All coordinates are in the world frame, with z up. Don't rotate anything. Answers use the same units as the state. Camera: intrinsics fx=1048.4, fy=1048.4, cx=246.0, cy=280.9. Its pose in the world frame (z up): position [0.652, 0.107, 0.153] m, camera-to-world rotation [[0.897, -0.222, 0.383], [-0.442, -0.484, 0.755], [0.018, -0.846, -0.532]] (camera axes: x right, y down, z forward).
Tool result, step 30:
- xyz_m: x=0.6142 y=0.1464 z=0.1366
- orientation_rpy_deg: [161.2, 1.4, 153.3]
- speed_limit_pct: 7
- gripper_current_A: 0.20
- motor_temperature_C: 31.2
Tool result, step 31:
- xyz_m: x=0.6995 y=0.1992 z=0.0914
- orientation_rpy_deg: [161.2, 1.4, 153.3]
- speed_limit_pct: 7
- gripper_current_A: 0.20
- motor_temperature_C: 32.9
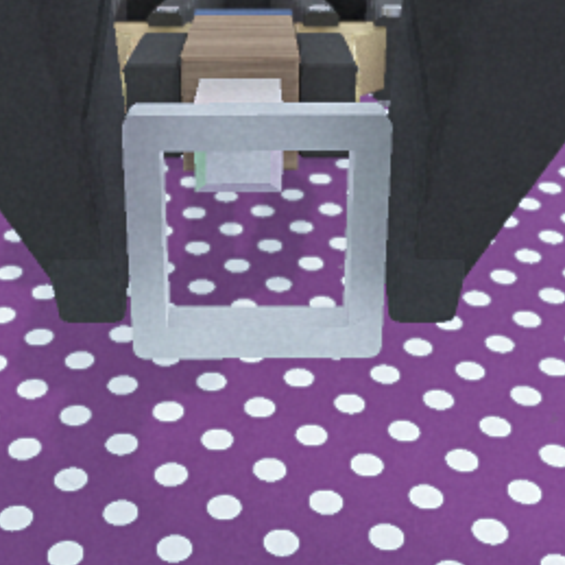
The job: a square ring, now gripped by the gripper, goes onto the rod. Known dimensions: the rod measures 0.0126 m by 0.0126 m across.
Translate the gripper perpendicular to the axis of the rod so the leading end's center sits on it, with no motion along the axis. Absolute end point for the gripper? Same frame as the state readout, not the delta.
x=0.6972 y=0.2004 z=0.0916
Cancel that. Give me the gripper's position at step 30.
x=0.6142 y=0.1464 z=0.1366
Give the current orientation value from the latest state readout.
[161.2, 1.4, 153.3]
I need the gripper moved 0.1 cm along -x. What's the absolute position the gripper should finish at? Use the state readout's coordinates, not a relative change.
x=0.6985 y=0.1992 z=0.0914
